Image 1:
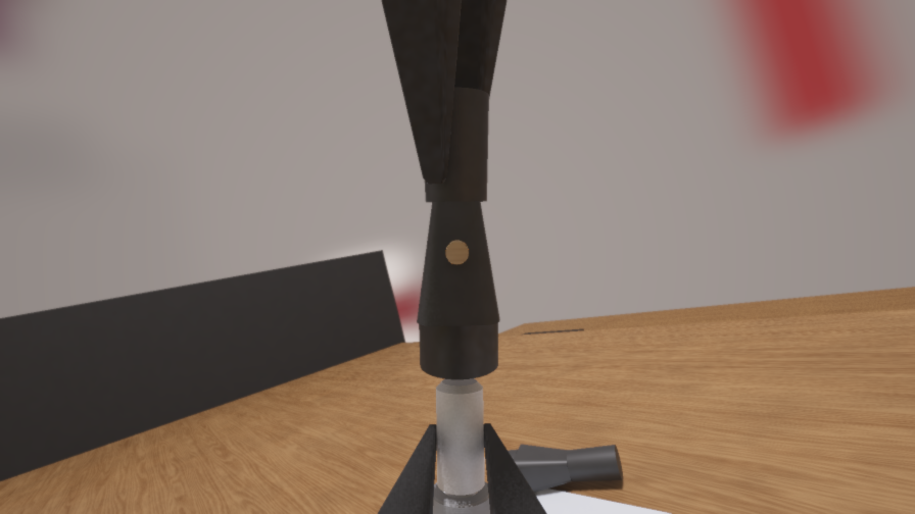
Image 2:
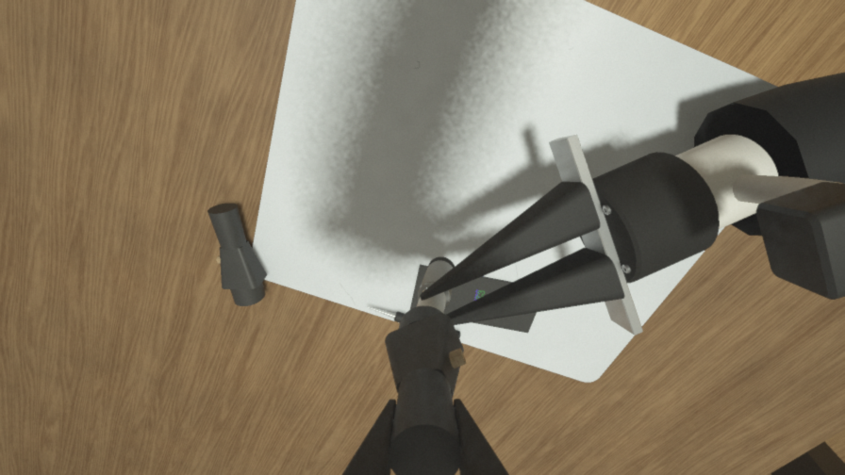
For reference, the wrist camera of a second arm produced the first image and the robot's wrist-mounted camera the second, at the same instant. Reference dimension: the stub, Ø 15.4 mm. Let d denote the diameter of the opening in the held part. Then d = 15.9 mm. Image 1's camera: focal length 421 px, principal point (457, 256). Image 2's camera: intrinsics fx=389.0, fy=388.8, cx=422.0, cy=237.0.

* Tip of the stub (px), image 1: (459, 381)
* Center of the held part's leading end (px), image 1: (459, 364)
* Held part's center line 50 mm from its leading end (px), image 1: (456, 211)
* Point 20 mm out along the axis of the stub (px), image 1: (458, 319)
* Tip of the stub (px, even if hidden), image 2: (425, 324)
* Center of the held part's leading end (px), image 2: (424, 329)
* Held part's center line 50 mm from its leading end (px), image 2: (424, 387)
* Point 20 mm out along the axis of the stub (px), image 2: (420, 344)
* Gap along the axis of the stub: 5 mm
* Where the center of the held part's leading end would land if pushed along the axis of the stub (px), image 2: (425, 324)
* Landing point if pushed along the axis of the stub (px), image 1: (459, 381)

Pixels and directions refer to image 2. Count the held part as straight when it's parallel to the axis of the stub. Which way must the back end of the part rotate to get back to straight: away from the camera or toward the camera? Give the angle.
Away from the camera, 5°

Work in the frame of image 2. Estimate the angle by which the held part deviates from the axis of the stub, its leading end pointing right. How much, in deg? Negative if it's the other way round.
-7
